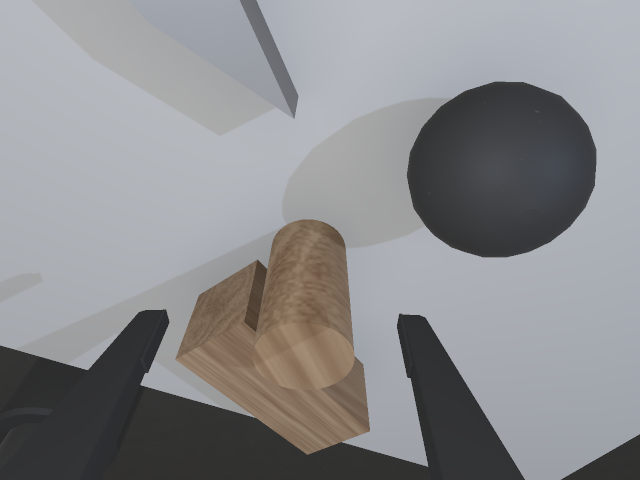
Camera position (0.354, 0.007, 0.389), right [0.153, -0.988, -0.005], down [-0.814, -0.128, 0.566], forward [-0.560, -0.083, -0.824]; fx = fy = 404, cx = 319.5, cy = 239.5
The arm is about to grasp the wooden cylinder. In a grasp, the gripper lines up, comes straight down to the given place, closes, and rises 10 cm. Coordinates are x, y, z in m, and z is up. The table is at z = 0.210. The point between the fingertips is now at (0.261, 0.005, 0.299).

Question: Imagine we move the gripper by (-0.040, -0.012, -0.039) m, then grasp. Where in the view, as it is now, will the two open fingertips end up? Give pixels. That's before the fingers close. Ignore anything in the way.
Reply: (227, 319) and (387, 322)

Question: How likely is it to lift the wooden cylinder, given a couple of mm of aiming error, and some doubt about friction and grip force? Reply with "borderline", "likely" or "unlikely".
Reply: likely

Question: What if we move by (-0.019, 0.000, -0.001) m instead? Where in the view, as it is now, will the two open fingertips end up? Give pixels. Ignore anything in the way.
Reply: (171, 353) and (383, 357)

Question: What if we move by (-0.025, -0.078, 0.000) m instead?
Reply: (390, 388) and (587, 391)

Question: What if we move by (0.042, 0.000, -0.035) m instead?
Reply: (194, 145) and (414, 150)

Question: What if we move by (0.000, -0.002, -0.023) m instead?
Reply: (194, 269) and (394, 273)
